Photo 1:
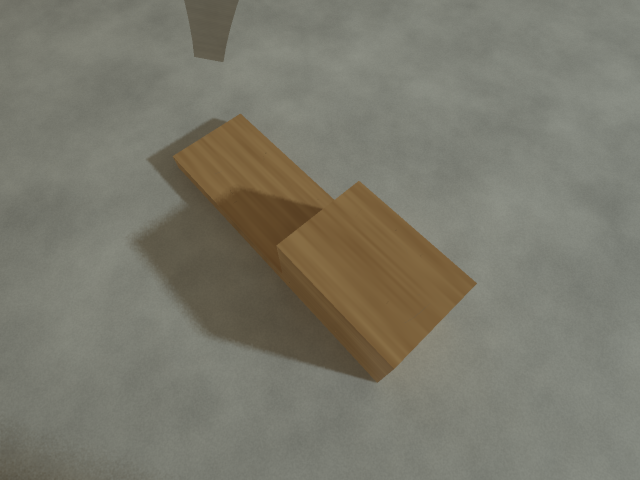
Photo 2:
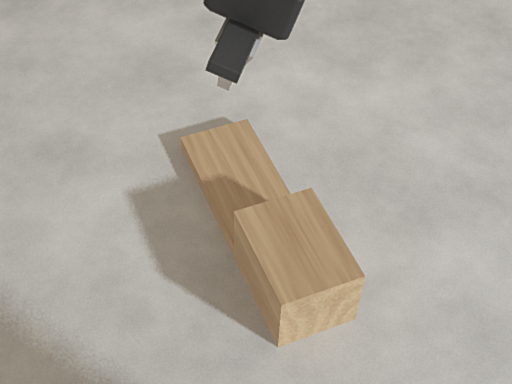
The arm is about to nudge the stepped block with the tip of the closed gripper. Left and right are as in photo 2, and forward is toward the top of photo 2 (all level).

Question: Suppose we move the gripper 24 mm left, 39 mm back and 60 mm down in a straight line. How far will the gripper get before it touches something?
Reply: All the way
